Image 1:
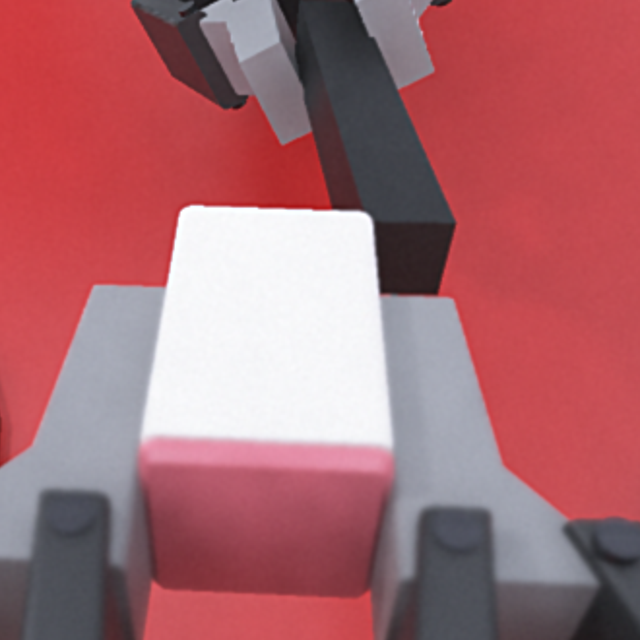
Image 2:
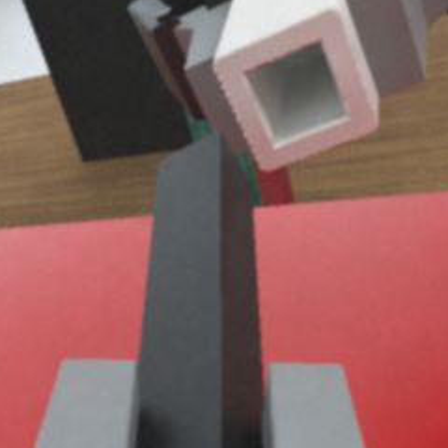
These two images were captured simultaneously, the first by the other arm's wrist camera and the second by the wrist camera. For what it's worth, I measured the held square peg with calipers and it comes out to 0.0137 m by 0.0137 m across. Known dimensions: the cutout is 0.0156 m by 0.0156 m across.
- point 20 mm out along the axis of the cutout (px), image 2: [290, 142]
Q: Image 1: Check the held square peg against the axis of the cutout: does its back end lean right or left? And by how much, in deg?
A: 7° left
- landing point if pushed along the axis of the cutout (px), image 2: [212, 148]
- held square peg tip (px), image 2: [205, 174]
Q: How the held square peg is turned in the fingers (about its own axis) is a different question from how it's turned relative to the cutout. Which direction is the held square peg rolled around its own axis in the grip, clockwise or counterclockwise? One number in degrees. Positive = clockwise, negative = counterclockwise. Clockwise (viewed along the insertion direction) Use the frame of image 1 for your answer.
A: -30
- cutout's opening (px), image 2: [296, 96]
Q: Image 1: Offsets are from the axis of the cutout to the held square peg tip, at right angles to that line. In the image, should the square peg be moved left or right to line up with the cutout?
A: Left
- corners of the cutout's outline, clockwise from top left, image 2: [244, 74], [320, 42], [348, 116], [275, 145]
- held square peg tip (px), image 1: [403, 259]
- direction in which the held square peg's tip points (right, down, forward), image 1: [0.07, 0.67, -0.74]
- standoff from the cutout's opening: 11.1 mm
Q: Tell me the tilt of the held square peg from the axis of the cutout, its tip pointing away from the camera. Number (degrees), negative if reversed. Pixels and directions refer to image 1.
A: -2
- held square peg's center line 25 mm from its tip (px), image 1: [375, 177]
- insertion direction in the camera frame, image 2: [0.13, -0.70, 0.70]
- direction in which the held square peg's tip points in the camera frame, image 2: [0.01, -0.70, 0.71]
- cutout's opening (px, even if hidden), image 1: [273, 283]
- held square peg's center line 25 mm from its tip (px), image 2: [204, 242]
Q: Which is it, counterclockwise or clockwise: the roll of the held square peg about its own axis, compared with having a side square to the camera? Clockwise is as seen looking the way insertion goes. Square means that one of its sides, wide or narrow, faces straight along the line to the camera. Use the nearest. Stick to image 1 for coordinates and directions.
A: counterclockwise
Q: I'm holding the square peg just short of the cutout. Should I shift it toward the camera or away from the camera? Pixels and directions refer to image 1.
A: I should shift it toward the camera.
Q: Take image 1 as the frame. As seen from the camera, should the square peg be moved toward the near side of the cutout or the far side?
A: near
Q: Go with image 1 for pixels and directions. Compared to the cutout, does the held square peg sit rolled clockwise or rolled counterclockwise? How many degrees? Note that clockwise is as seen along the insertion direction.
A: 3° counterclockwise
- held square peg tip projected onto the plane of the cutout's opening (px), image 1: [409, 306]
